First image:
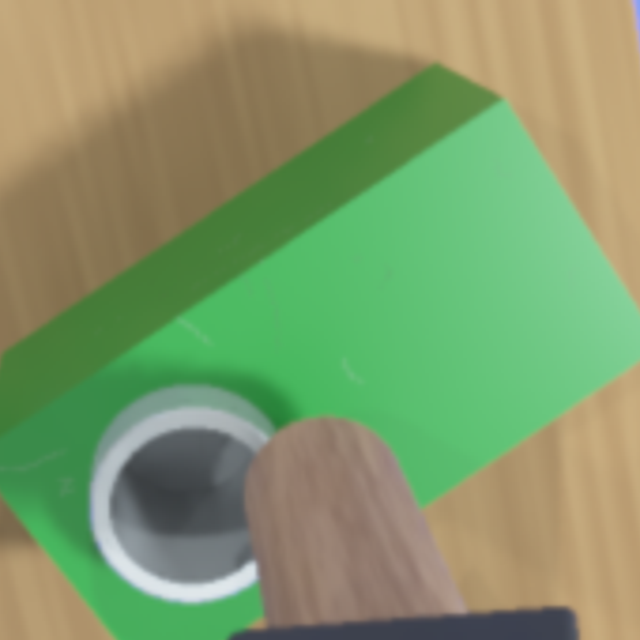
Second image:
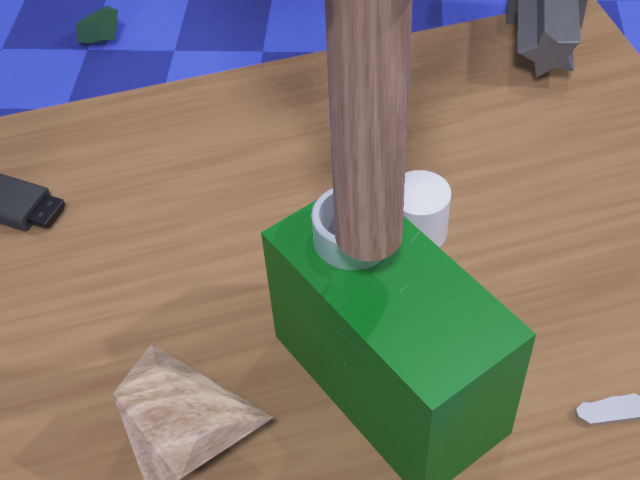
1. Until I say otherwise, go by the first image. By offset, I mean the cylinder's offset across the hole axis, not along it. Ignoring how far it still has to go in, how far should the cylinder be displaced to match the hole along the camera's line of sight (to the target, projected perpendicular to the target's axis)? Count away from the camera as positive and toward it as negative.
+1 mm

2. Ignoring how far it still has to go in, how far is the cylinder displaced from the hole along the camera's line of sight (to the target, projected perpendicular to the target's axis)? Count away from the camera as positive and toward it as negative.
-1 mm

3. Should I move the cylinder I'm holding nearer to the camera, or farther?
I should move it farther.

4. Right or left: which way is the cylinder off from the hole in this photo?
It's off to the right.

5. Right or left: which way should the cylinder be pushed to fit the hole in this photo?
It should be pushed to the left.

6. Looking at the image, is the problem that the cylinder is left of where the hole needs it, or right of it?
It's right of it.
